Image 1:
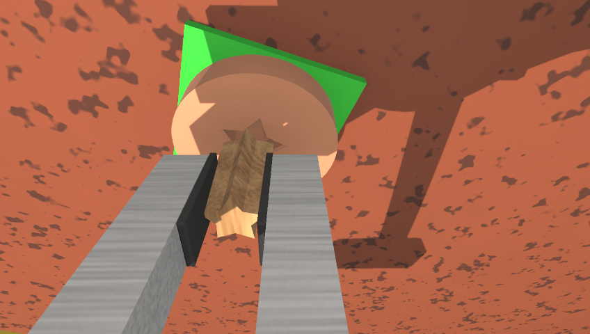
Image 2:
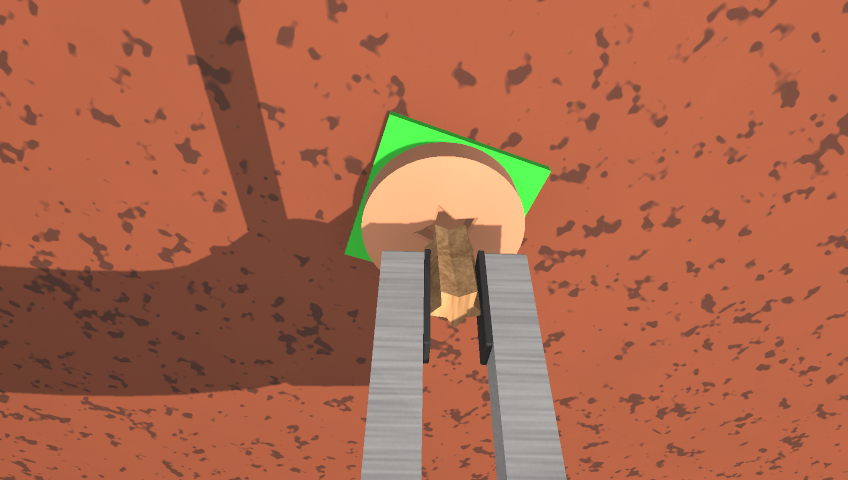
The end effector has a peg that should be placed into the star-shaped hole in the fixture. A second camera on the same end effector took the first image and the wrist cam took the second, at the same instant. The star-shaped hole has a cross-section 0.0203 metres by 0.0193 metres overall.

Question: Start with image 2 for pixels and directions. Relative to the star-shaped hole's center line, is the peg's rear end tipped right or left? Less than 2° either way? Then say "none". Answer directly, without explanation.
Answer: none
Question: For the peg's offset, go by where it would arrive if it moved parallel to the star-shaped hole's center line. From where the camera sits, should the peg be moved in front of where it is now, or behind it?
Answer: in front
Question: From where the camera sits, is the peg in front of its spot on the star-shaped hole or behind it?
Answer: behind
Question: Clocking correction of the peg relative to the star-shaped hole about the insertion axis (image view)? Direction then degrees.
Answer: CW 18 deg
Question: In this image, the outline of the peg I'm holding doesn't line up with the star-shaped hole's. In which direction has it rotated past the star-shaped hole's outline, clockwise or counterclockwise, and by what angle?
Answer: Counterclockwise, 18°.
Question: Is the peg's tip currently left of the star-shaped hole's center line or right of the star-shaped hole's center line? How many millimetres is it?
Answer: right, 0.1 mm
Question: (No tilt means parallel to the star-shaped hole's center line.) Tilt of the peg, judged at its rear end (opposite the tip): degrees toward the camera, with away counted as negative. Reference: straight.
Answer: -5°
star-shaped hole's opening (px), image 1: (251, 146)
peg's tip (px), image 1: (249, 149)
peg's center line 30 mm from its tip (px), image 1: (233, 220)
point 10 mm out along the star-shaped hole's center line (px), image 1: (248, 167)
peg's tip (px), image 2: (448, 241)
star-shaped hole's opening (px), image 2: (447, 234)
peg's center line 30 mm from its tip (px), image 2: (457, 307)
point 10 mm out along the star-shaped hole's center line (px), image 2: (449, 251)
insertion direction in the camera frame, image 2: [-0.01, -0.56, 0.83]
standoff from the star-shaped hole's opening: 2.6 mm
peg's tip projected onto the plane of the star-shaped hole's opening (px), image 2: (448, 236)
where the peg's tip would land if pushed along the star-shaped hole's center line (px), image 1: (250, 144)
